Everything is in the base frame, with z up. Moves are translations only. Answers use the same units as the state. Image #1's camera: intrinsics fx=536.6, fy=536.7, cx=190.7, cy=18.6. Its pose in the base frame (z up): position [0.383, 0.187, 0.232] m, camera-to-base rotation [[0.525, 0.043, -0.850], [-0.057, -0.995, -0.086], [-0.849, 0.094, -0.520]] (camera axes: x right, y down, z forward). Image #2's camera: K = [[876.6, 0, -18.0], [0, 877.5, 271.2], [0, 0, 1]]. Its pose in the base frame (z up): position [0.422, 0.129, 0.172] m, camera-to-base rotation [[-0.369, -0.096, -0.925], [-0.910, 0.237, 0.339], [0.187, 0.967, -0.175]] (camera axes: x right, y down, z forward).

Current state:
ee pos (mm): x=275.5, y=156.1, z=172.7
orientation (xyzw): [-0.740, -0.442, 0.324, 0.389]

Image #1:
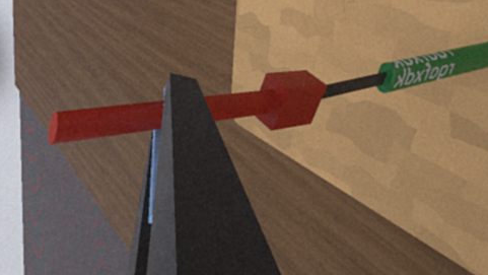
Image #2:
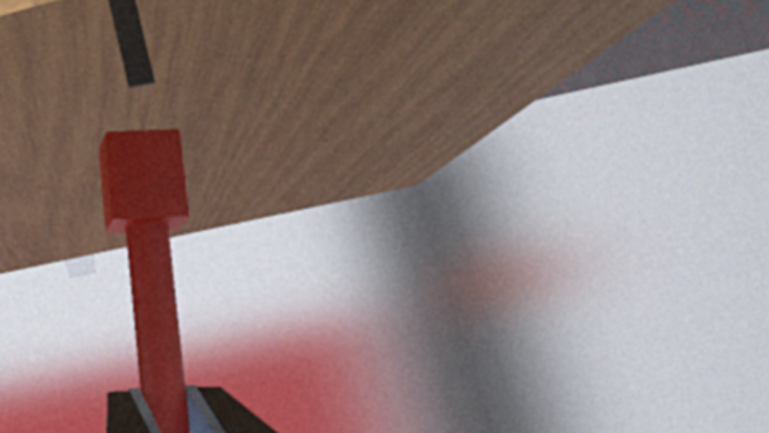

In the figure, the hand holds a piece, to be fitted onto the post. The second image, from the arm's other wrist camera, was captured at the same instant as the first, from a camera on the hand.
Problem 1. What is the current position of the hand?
x=275.5, y=156.1, z=172.7
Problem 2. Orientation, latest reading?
[-0.740, -0.442, 0.324, 0.389]
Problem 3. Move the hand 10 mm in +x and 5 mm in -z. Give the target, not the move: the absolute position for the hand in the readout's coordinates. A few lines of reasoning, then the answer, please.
Now at x=275.5, y=156.1, z=172.7
Move by x=10.0, y=0.0, z=-5.0
x: 275.5 + 10.0 = 285.5
y: 156.1 + 0.0 = 156.1
z: 172.7 - 5.0 = 167.7
Final answer: x=285.5, y=156.1, z=167.7
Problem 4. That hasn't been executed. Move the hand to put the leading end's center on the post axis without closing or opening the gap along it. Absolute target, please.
x=268.6, y=154.2, z=172.7
